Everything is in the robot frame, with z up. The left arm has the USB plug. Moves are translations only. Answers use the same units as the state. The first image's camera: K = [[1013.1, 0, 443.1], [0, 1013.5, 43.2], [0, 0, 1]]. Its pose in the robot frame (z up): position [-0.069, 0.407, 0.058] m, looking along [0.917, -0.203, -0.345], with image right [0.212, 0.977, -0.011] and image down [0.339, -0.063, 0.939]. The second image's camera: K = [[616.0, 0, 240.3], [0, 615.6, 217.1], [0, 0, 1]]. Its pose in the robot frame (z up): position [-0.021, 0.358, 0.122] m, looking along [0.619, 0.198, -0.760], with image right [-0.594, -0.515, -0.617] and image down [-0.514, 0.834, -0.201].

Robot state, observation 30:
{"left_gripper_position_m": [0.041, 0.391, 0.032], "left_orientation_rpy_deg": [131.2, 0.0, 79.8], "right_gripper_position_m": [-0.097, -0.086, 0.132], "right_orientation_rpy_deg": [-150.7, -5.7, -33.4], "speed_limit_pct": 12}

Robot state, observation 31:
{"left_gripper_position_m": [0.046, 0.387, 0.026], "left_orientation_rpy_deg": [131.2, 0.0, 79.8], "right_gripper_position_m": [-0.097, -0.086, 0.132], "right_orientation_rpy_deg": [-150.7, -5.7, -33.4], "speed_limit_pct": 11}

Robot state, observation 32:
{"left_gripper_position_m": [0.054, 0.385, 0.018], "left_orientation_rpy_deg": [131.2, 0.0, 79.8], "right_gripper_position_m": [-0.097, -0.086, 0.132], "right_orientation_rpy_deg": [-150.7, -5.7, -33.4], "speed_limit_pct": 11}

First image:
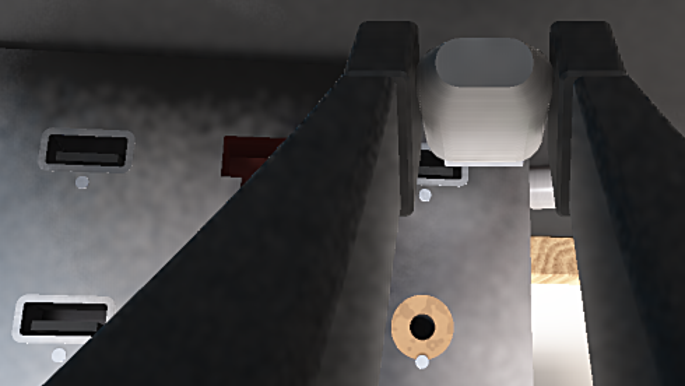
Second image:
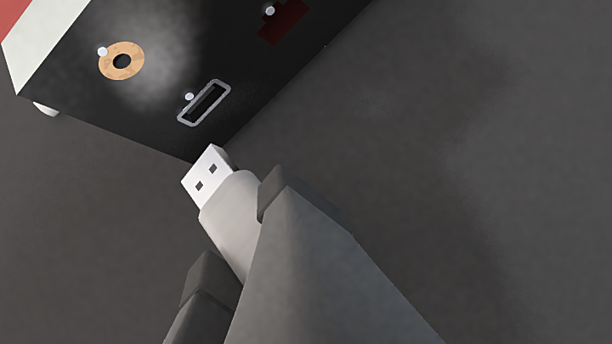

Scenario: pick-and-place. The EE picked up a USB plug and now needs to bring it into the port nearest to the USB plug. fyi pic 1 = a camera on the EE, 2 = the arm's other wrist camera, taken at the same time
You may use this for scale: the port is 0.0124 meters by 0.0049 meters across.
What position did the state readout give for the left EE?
[0.054, 0.385, 0.018]
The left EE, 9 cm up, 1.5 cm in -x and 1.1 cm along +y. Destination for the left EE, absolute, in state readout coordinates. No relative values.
[0.039, 0.396, 0.108]
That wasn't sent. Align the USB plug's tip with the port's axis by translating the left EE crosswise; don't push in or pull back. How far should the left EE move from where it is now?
[-0.002, -0.007, -0.001]
